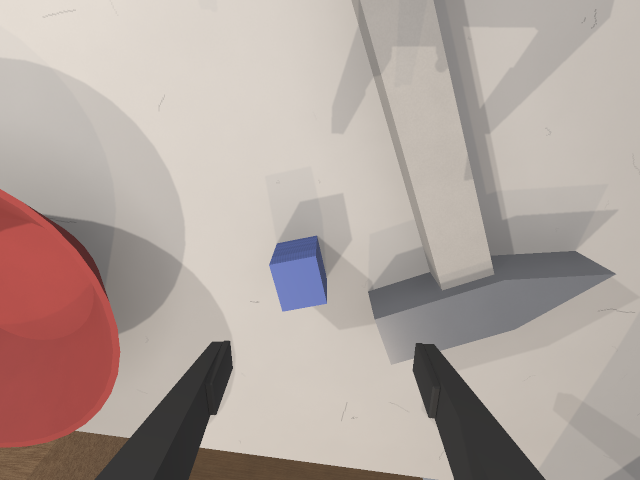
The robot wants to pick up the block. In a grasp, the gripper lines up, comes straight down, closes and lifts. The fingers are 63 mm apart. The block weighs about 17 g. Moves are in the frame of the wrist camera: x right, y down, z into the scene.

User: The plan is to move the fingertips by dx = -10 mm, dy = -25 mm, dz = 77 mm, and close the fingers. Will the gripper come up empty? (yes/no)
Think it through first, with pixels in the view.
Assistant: Open fingertips: (247, 265) and (359, 266)
Their height above the table: 8 mm
Way in: clear.
The fingers overlap it by 23 mm from their tips.
Width at the pads: 25 mm
Once gripped, the pads press on it about 10° from head-on.
Weight: about 17 g
Center of mass: (300, 271), 0 mm horizontally from the middle of where it's gripped
The pads can hold that.
Answer: no

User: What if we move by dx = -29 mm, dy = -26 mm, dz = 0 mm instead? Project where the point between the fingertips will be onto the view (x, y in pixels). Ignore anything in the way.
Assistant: (240, 280)

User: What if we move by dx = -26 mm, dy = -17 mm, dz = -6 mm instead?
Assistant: (244, 308)
